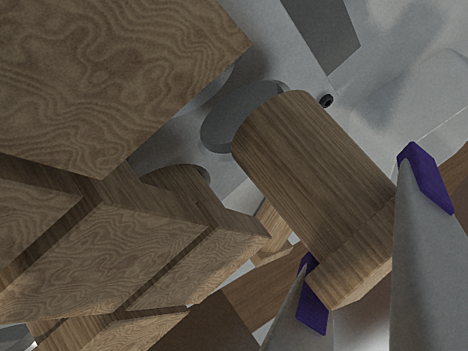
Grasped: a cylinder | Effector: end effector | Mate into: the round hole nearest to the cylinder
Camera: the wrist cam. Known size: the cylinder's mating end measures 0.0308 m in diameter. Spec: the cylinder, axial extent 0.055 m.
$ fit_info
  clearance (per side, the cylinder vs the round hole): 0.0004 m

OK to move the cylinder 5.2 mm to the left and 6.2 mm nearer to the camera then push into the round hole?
Not yet. That move goes the wrong way. Move the cylinder 5.2 mm to the left and 6.2 mm further from the camera. Then slide it straight in.

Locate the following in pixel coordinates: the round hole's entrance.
(248, 123)

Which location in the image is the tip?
(274, 129)

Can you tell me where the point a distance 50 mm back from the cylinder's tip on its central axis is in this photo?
(381, 250)

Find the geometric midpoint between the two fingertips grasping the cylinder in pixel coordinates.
(364, 212)

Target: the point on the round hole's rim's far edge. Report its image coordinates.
(265, 141)

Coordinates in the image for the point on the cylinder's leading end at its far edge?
(288, 146)

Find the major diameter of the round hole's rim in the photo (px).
97 px

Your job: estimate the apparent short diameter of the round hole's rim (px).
55 px

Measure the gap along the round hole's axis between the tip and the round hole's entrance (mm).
11.3 mm

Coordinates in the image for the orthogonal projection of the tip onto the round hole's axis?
(268, 146)

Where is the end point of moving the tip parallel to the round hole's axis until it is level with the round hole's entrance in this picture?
(254, 104)

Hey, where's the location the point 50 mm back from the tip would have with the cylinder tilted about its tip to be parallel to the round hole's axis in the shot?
(378, 251)
